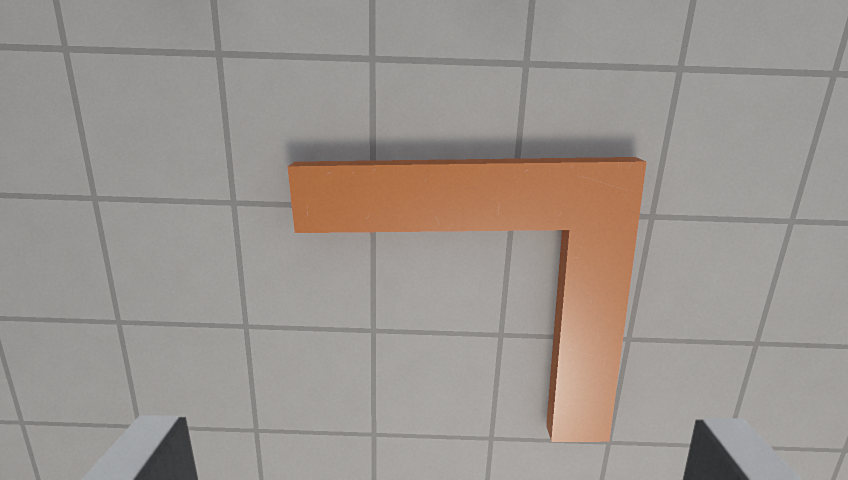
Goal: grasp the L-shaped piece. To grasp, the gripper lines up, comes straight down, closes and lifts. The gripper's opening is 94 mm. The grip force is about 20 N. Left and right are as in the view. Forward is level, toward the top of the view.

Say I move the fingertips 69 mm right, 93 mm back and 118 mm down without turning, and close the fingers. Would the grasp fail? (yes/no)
no

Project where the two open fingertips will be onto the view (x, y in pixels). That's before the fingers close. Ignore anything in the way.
(477, 430) and (674, 432)

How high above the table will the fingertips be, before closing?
4 mm

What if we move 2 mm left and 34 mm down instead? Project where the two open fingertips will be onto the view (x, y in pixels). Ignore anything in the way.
(248, 359) and (612, 360)

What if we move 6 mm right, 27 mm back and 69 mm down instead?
(314, 371) and (588, 372)
